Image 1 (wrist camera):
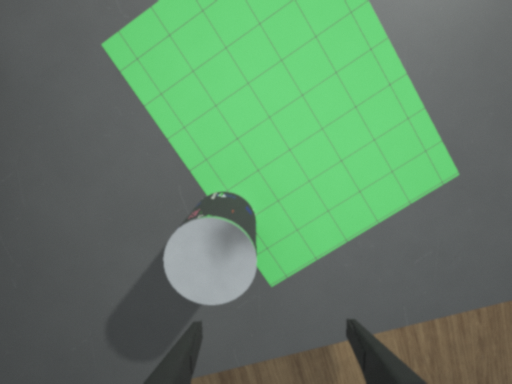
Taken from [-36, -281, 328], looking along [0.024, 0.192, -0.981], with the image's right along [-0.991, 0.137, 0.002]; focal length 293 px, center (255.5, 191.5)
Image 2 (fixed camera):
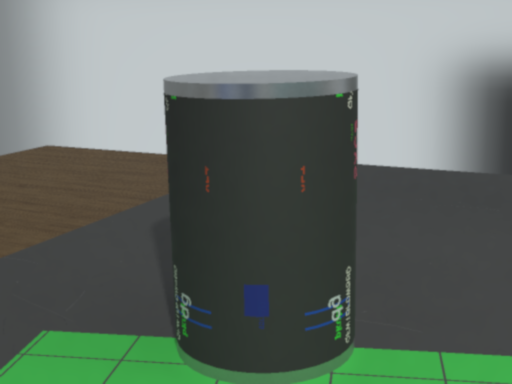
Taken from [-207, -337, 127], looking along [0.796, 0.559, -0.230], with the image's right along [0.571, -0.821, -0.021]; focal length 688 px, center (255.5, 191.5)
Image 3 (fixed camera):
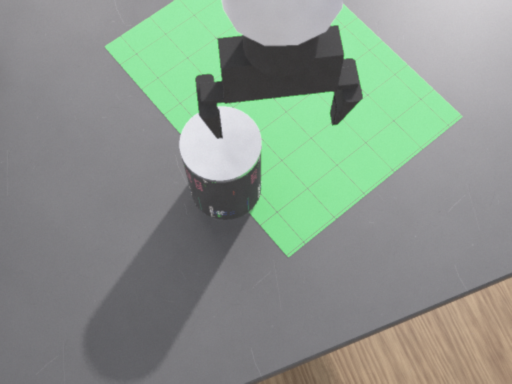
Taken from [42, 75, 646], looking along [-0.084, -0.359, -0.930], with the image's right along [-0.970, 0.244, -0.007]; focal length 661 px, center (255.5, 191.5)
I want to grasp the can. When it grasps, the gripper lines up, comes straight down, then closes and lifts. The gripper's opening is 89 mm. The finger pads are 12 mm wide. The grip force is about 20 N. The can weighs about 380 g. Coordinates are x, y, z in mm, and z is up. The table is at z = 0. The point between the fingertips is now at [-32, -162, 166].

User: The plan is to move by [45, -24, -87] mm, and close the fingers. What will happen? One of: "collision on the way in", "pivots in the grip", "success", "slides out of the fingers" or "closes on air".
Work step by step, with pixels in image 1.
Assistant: Open fingertips: [165, 248] and [264, 246]
Their height above the table: 79 mm
Way in: clear.
The fingers overlap it by 31 mm from their tips.
Width at the pads: 73 mm
Once gripped, the pads press on it head-on.
Weight: about 380 g
Center of mass: [218, 238], 2 mm horizontally from the middle of where it's gripped
The pads can hold that.
Answer: success
